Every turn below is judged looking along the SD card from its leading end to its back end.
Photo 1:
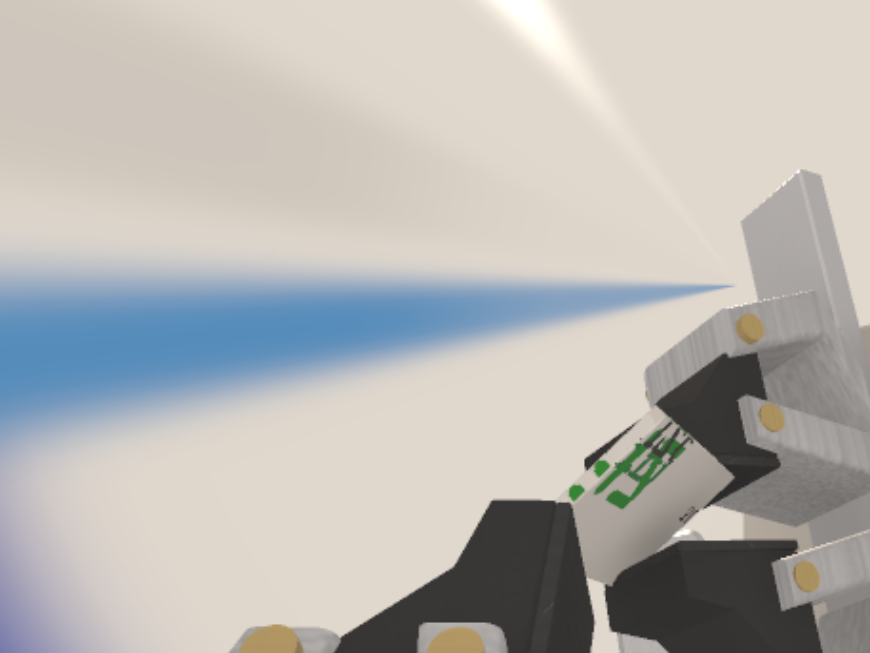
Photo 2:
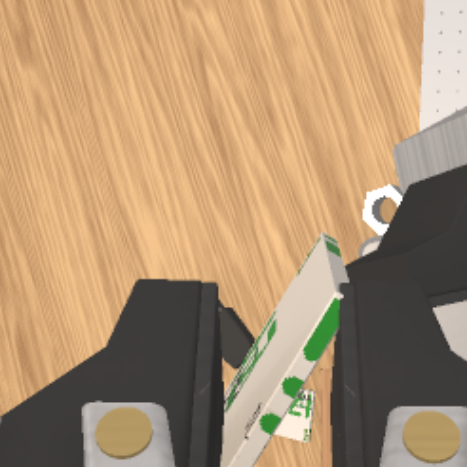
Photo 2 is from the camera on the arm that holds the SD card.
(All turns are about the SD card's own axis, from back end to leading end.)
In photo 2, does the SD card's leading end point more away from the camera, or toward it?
away
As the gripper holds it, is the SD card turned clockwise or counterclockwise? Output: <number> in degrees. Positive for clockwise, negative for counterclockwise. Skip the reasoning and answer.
-30
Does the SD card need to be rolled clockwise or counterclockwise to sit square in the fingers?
clockwise
